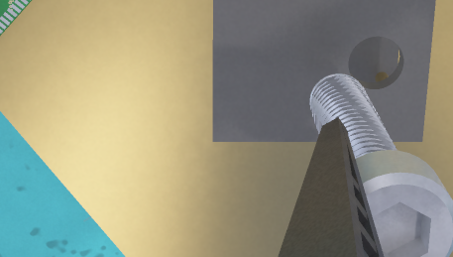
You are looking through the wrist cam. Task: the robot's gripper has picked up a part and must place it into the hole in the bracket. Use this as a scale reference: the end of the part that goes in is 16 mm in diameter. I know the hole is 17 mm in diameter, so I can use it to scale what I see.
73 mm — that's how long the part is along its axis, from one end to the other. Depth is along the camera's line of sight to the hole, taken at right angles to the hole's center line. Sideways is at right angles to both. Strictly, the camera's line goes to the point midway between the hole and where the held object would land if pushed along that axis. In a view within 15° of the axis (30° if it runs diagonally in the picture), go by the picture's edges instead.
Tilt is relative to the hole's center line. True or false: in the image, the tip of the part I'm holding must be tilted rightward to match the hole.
True
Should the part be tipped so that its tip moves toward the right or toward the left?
Its tip should move toward the right.
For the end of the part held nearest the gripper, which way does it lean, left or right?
right
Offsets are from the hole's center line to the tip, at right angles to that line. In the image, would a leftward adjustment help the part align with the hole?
No
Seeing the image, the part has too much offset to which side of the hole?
The left
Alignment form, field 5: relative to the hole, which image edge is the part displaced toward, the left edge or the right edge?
Left edge
